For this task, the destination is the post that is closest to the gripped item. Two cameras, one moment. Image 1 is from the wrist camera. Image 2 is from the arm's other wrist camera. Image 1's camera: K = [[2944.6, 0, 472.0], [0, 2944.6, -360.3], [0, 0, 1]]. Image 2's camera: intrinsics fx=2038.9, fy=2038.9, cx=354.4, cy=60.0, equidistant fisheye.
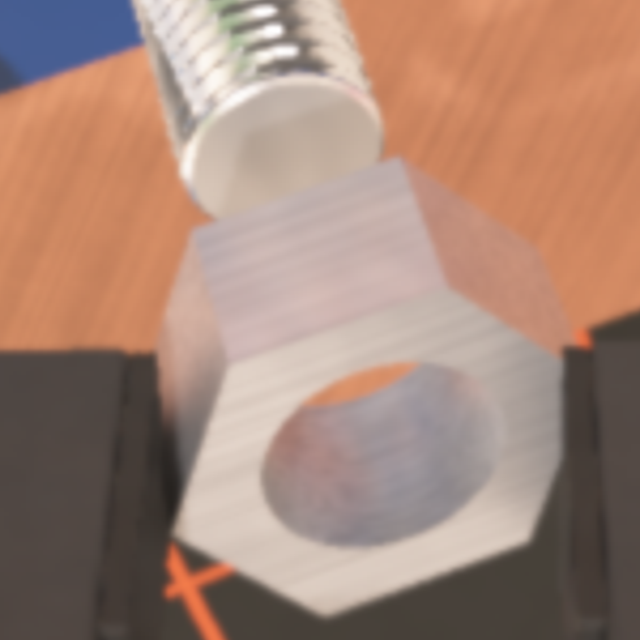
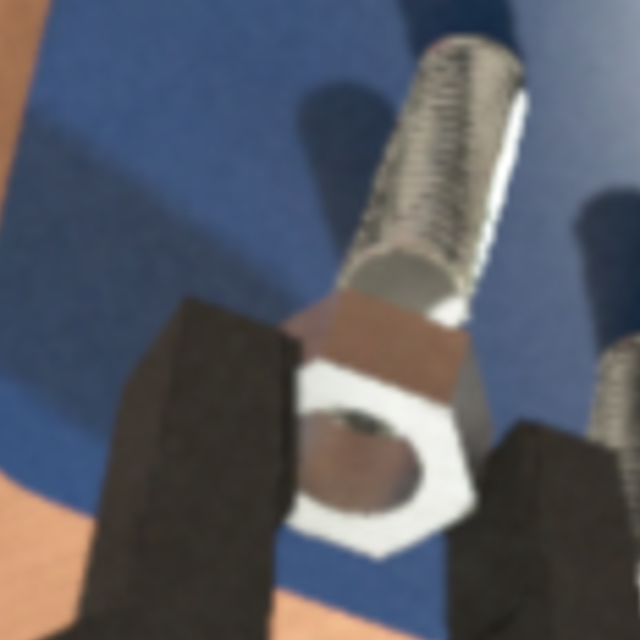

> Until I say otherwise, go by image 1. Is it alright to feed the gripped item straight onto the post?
Yes. It's lined up and straight, so slide it straight on.
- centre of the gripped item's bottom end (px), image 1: (339, 316)
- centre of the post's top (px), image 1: (286, 159)
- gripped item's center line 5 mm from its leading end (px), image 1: (365, 397)
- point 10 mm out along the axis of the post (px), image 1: (333, 306)
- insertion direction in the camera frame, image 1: [-0.26, -0.50, 0.82]
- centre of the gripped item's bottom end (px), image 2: (375, 383)
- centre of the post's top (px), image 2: (404, 296)
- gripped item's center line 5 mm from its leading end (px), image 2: (360, 429)
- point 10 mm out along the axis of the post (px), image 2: (378, 381)
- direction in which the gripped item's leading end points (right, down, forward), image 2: [0.22, -0.53, 0.82]
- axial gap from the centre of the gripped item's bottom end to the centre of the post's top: 10.5 mm
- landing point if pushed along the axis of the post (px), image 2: (404, 294)
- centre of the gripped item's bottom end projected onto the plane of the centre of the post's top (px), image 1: (289, 161)
